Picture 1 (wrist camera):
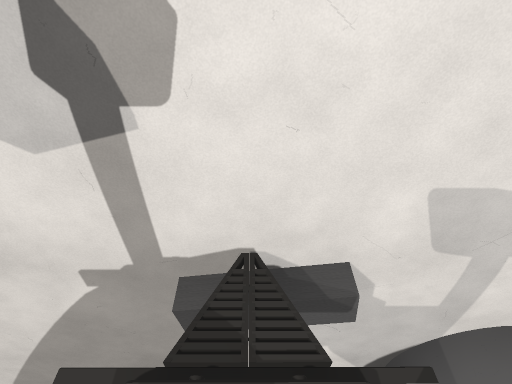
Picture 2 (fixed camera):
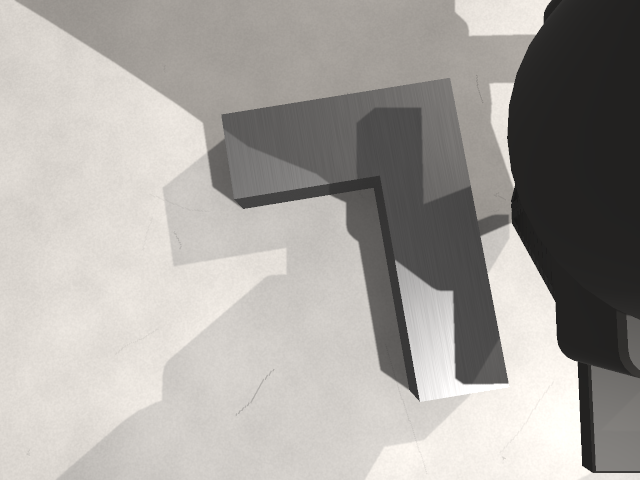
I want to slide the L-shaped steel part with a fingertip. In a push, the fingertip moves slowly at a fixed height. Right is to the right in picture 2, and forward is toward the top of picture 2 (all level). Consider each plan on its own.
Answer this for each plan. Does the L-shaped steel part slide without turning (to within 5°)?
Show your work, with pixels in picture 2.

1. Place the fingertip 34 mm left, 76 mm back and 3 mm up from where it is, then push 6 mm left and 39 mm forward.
Center of mass: [387, 210]
Path: [423, 448] to [402, 322]
Looking along the push, its line passes 1 mm left of the center of mass.
That leaves almost no lever to turn it.
Answer: Yes.

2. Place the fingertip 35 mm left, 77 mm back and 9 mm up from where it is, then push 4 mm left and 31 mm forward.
Center of mass: [387, 210]
Path: [423, 458] to [408, 355]
Looking along the push, its line passes 1 mm left of the center of mass.
That leaves almost no lever to turn it.
Answer: Yes.

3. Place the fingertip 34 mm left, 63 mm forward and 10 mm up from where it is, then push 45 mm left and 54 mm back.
Center of mass: [387, 210]
Path: [418, 15] to [279, 180]
Looking along the push, its line passes 33 mm right of the center of mass.
Pushing on the right turns it counterclockwise.
Answer: No.
